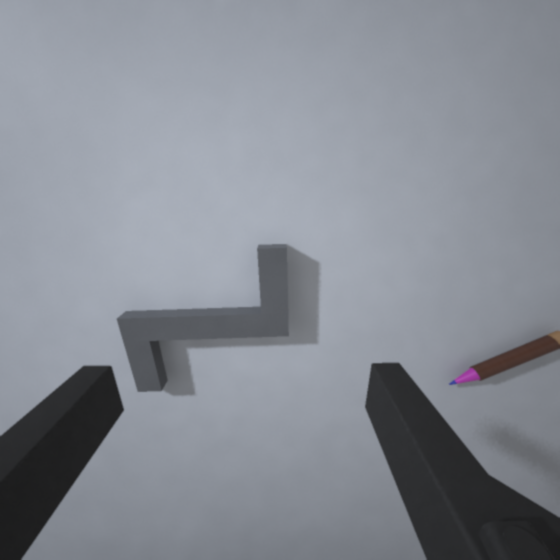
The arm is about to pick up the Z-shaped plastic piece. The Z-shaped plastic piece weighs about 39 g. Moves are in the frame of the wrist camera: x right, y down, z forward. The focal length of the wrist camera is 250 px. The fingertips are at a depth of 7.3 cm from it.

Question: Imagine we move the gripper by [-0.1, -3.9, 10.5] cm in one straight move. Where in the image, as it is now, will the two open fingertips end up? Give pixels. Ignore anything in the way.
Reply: [211, 270] and [314, 269]

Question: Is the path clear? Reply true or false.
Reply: false
